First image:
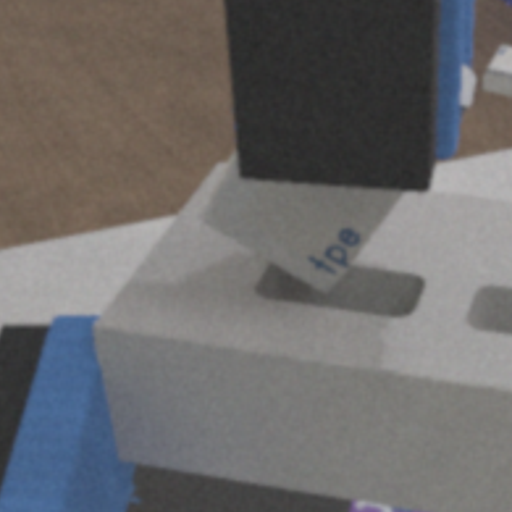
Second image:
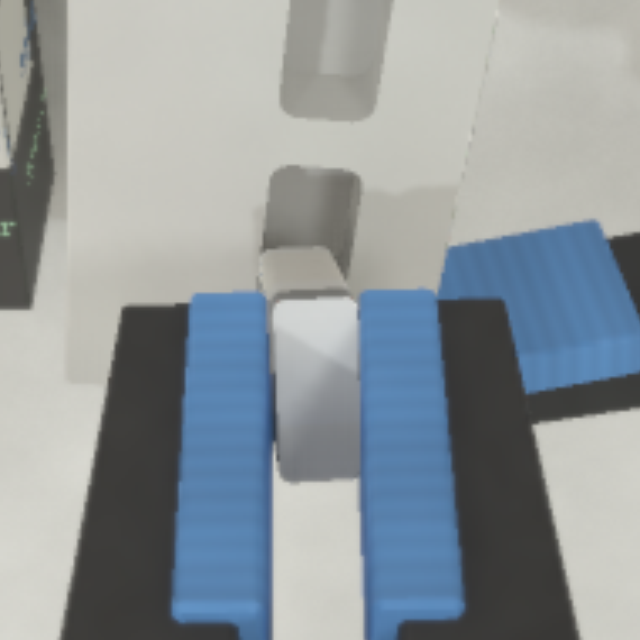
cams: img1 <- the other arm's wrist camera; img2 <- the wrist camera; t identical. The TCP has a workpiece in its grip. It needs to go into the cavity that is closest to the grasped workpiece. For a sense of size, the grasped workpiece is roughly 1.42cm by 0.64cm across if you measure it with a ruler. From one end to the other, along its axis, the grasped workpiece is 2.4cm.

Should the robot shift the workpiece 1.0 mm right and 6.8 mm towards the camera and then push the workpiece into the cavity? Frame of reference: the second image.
Not yet. Swing the workpiece's rear end 4 degrees left and 31 degrees away from the camera, pivoting on its tip. Turn it 7 degrees clockwise, as seen from its rear end. Then make that move, and push it straight in.

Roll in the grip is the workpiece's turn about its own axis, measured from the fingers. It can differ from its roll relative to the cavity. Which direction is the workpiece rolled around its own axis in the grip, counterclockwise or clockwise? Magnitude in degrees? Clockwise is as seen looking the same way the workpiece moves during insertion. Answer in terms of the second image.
counterclockwise, 1 degree

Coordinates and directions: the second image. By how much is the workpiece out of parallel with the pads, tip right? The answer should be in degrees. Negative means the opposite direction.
-4
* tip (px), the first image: [271, 239]
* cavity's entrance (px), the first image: [340, 285]
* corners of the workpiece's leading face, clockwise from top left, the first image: [213, 182], [341, 257], [329, 296], [196, 219]
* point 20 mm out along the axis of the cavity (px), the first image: [337, 90]
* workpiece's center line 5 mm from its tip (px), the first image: [296, 203]
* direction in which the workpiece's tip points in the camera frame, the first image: [-0.54, 0.58, 0.61]
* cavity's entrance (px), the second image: [308, 239]
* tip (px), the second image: [298, 326]
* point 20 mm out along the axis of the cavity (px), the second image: [310, 401]
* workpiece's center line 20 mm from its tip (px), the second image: [313, 378]
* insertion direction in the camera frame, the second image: [0.01, -0.73, 0.69]
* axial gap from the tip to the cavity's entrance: 4.0 mm
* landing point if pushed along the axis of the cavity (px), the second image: [298, 297]
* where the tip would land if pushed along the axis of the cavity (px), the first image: [273, 274]
